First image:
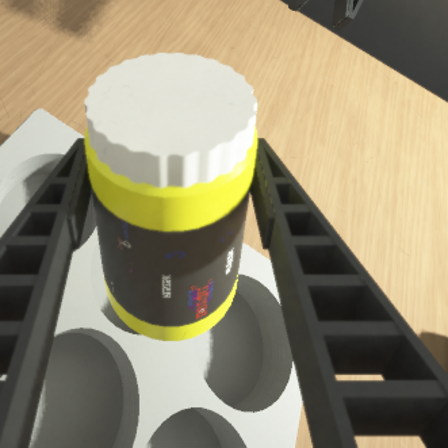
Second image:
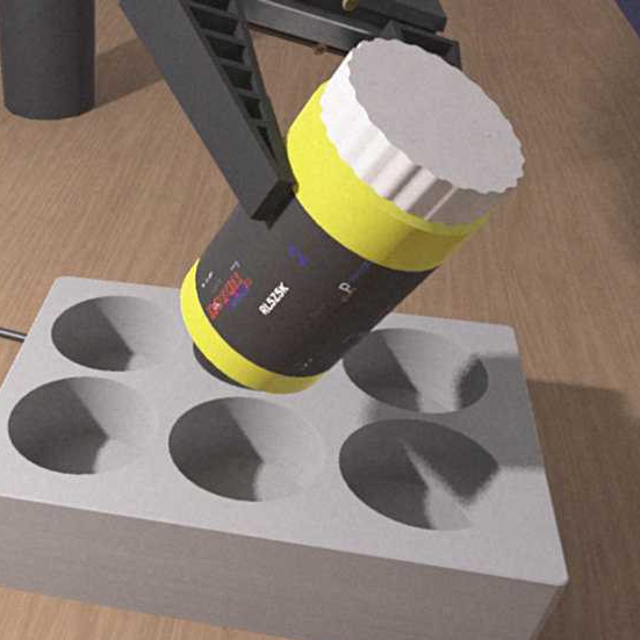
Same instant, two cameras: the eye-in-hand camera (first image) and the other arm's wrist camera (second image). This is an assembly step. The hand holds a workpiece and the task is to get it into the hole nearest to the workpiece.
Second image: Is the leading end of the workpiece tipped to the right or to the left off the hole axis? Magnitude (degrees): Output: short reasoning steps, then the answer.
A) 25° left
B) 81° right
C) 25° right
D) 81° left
Leading end at (253, 326)
50 mm back along its center line: (336, 229)
If it were straight, that would be at (271, 192)
The difference has a component of 69.8 px to the right
At about 3.31 px/mm, that's 69.8 / 3.31 = 21.1 mm
Its rear end leans asin(21.1 / 50) = 25° that way, so its leading end points to the left
So: A
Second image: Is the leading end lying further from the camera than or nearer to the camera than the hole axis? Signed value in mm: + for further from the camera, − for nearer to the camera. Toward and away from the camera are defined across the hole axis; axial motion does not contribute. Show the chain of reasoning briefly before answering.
The second image: leading end at (253, 326), hole at (246, 445)
The first image: leading end at (170, 268), hole at (144, 268)
Let g be the gap along the axis, d the offset away from the second image's camera, and s the offset to the right in the second image
s ≈ -3.1 mm
In the second image it looks 41.9 mm out along the axis: 0.75 g + 0.66 d = 41.9
In the first image it looks 9.9 mm out along the axis: 0.31 g - 0.84 d - 0.46 s = 9.9
Solving: g = 48.9 mm, d = 7.9 mm
So: +7.9
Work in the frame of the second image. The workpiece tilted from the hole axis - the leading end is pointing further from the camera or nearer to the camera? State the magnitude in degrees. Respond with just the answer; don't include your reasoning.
12° further
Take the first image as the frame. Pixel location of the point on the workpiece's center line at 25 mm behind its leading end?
(170, 232)
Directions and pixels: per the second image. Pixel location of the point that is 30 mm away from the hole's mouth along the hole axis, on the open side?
(254, 383)
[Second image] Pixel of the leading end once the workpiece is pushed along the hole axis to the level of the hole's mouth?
(239, 431)
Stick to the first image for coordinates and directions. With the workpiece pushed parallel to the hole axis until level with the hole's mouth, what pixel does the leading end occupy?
(142, 285)
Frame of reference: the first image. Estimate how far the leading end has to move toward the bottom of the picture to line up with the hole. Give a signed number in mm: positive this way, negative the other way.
-8.4
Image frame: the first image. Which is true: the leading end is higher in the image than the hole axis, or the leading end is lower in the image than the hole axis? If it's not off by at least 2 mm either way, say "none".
Lower
